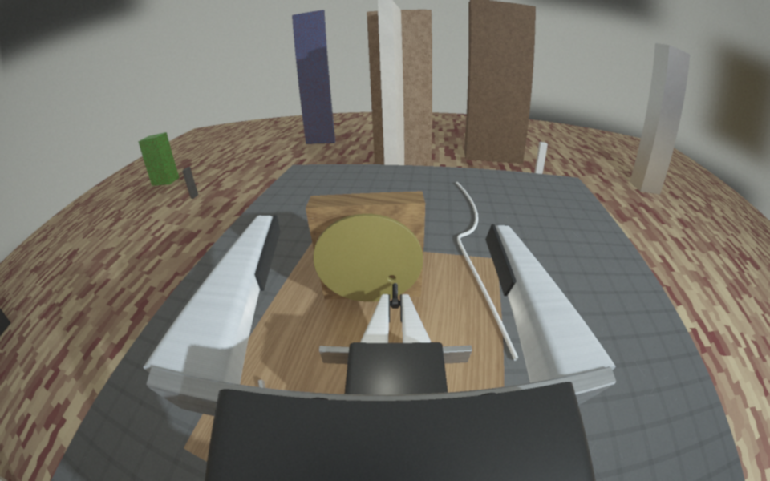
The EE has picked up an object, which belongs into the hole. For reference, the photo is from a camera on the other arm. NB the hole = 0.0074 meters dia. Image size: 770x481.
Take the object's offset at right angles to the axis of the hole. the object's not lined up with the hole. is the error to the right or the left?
to the right
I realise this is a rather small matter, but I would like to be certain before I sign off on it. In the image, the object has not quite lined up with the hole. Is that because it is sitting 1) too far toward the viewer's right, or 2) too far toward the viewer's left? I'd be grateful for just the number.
1
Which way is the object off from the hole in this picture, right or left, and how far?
Right, 3.1 mm
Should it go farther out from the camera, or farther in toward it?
Farther in toward the camera, 4.8 mm.
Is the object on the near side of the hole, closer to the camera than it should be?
No
